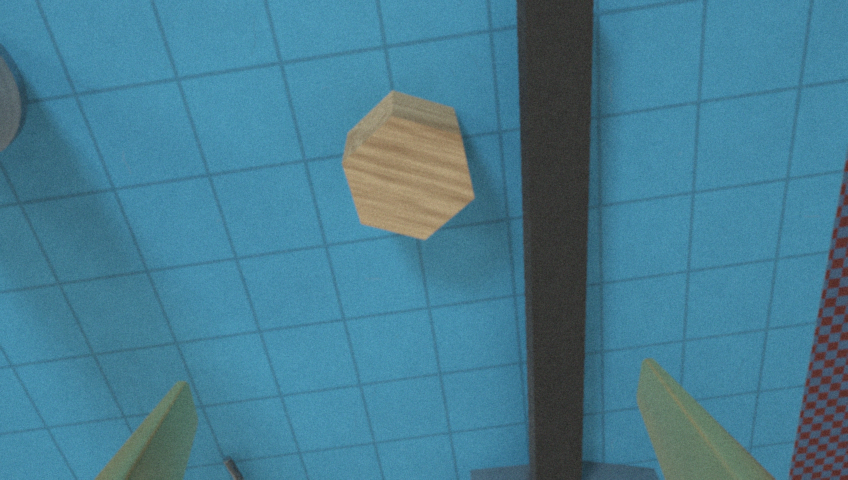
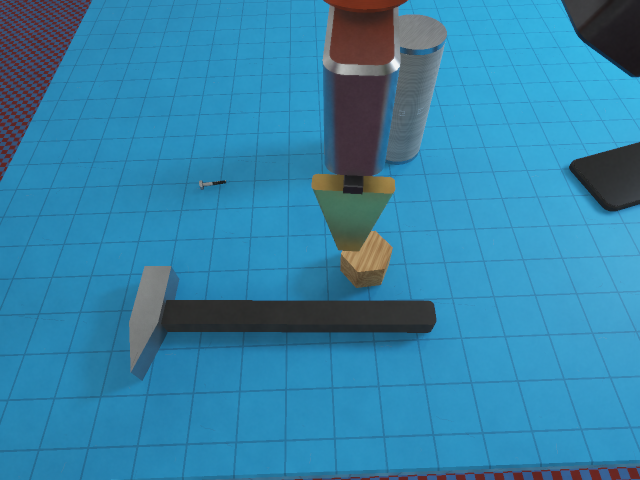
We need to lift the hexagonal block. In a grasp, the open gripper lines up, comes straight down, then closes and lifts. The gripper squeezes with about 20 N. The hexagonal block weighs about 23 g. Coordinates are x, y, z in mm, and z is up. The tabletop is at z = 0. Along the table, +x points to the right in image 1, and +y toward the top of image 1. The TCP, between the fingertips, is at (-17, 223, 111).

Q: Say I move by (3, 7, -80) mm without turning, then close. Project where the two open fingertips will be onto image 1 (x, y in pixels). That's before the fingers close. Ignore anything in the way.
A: (265, 215) and (574, 201)

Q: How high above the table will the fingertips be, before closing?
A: 31 mm

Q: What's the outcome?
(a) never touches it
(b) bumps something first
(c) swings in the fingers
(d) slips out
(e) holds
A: a

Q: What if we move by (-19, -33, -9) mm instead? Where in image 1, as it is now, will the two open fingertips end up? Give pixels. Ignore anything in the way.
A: (152, 475) and (539, 455)

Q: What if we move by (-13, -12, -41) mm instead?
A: (194, 335) and (544, 318)

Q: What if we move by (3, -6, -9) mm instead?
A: (219, 393) and (635, 373)
